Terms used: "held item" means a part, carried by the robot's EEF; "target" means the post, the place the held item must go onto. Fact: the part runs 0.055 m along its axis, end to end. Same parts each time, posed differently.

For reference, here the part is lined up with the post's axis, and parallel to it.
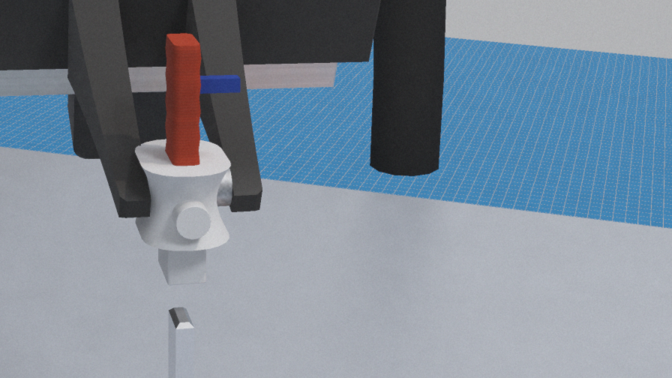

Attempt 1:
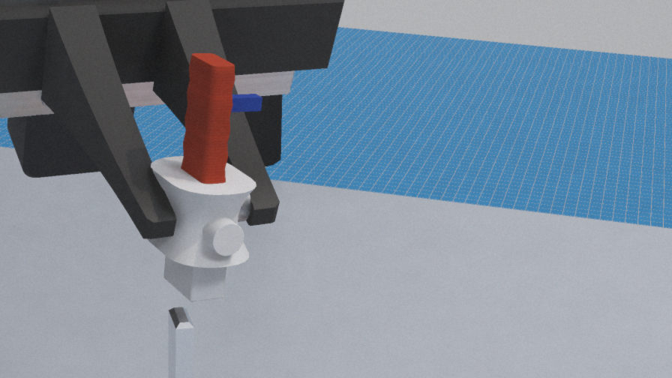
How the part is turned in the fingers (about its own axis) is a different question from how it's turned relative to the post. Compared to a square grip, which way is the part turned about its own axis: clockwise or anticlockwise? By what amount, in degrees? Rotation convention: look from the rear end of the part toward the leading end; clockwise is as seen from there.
5 degrees anticlockwise
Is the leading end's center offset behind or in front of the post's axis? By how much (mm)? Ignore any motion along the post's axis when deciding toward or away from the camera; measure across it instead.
2 mm behind
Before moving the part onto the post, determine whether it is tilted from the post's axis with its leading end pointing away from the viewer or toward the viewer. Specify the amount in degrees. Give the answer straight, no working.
1 degree toward
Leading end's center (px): (193, 287)
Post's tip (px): (181, 314)
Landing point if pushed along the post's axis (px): (193, 311)
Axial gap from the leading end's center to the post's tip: 6 mm

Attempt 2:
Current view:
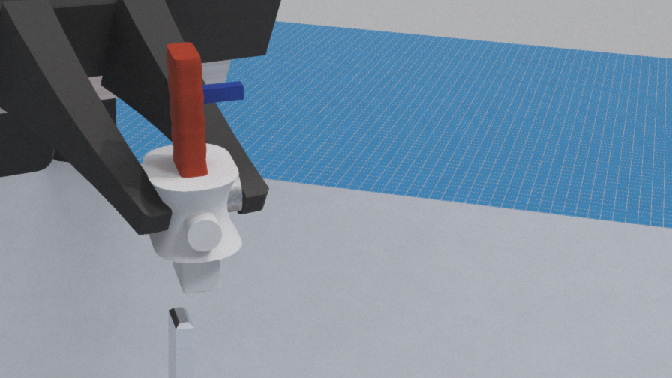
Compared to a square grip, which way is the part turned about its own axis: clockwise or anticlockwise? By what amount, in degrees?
21 degrees clockwise
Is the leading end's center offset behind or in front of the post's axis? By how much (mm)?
0 mm
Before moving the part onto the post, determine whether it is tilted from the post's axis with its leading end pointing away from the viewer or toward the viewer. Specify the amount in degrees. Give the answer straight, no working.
4 degrees away
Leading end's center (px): (196, 277)
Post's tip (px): (181, 314)
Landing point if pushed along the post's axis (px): (196, 315)
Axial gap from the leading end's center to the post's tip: 10 mm

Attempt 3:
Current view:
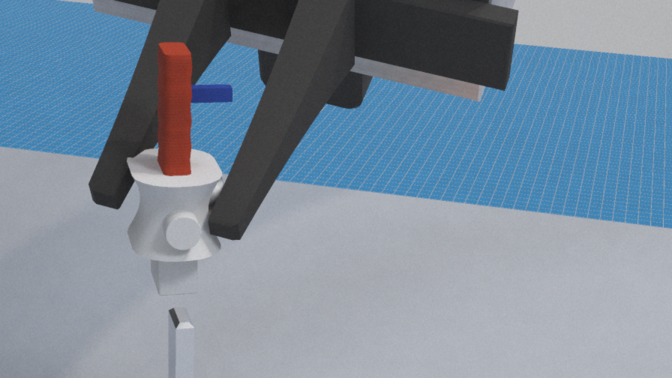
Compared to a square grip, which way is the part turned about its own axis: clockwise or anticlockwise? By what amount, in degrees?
30 degrees anticlockwise
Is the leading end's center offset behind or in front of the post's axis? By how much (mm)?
2 mm in front
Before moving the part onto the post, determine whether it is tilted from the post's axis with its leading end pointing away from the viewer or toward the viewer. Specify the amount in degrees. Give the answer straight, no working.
0 degrees
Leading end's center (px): (173, 281)
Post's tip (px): (181, 314)
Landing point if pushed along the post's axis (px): (173, 319)
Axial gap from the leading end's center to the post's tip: 9 mm

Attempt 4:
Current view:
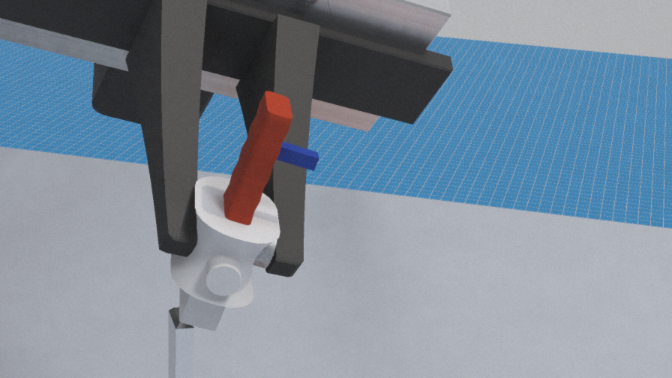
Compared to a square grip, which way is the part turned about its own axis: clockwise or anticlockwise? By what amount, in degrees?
9 degrees clockwise
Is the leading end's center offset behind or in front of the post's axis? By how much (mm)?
2 mm in front
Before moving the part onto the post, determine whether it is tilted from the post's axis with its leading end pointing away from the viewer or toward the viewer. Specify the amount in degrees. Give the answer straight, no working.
8 degrees away
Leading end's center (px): (197, 309)
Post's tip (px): (181, 314)
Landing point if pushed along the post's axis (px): (197, 318)
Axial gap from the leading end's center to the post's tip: 2 mm
